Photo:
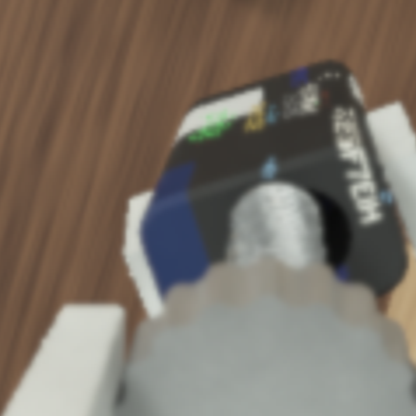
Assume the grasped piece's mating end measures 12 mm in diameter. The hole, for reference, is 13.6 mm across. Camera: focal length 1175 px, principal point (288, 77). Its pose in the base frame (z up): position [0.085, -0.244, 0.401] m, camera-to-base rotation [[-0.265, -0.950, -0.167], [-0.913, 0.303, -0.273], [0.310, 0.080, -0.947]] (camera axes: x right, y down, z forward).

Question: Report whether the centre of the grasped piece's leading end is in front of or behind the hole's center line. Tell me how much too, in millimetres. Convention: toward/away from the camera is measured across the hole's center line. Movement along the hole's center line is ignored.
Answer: in front, 3.0 mm
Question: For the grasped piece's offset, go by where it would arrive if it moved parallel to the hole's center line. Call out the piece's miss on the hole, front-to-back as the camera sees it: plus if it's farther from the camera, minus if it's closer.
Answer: -3.0 mm
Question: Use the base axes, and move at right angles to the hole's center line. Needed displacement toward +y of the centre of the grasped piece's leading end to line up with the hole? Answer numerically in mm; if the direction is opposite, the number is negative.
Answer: -2.4
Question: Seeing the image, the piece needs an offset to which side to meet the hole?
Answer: The right
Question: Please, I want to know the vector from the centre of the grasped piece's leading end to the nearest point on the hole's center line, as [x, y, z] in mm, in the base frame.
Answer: [-3.8, -2.4, 0.8]
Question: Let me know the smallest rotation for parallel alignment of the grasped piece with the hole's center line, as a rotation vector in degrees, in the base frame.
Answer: [1, 5, -2]
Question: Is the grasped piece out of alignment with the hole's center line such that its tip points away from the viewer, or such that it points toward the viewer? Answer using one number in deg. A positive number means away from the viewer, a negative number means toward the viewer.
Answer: -5
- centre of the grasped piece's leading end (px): (276, 224)
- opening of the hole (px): (302, 236)
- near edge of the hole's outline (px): (303, 188)
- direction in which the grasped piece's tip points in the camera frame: [0.00, -0.26, 0.96]
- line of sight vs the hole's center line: 18°
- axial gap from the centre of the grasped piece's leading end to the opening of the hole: 4.1 mm
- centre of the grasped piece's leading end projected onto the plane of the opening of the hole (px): (276, 215)
